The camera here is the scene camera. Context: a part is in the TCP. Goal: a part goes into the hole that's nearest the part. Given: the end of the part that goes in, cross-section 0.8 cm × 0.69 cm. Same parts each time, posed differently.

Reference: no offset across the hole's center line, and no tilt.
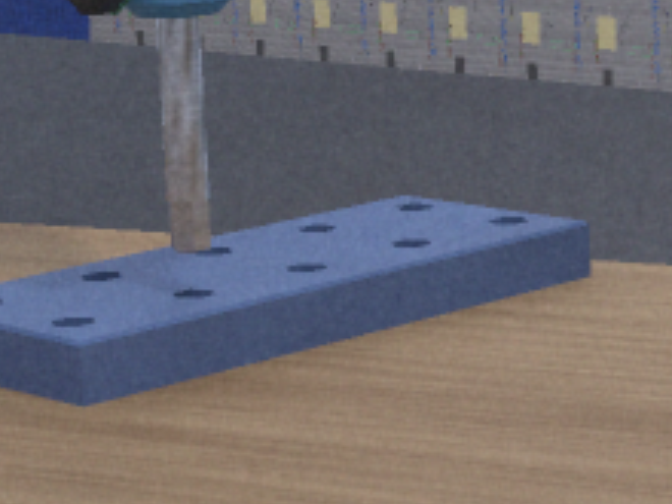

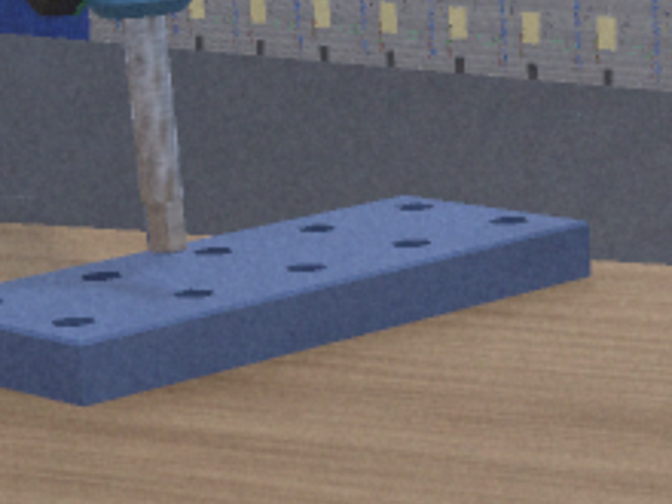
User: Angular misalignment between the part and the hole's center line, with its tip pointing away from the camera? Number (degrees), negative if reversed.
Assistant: 0
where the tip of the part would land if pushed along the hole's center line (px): [170, 299]
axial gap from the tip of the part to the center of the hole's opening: 9 mm

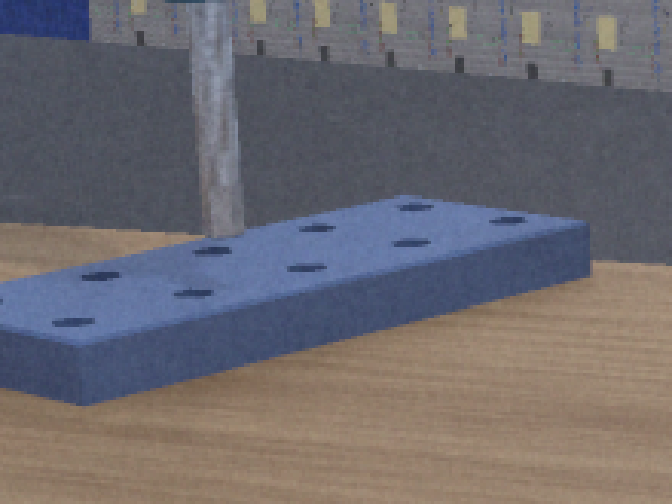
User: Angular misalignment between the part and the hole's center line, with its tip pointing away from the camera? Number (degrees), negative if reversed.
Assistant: -2
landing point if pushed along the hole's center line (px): [228, 291]
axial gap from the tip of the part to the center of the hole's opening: 11 mm
